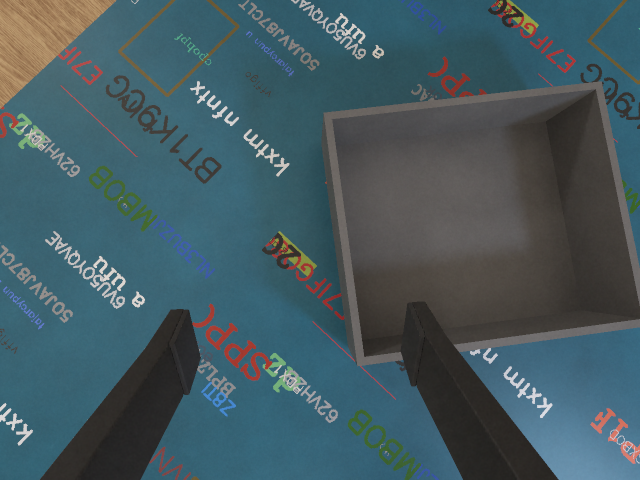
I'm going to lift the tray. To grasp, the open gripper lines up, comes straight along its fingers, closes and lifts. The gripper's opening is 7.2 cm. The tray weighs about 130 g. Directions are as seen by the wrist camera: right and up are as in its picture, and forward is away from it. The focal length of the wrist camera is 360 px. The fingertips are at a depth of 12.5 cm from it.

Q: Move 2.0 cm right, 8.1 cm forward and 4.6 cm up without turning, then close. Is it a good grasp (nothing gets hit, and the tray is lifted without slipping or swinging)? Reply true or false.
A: true

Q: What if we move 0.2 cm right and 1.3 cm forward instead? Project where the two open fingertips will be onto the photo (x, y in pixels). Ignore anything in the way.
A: [212, 325] and [400, 319]

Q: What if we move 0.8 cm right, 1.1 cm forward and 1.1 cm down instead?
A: [227, 356] and [418, 350]

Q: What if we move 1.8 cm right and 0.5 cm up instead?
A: [248, 318] and [455, 312]

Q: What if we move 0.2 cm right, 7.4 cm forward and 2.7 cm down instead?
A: [246, 347] and [376, 343]

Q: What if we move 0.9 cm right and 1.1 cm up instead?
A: [222, 302] and [430, 296]

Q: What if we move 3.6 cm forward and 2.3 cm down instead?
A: [223, 365] and [385, 359]

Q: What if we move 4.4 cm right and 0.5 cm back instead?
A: [324, 338] and [539, 331]
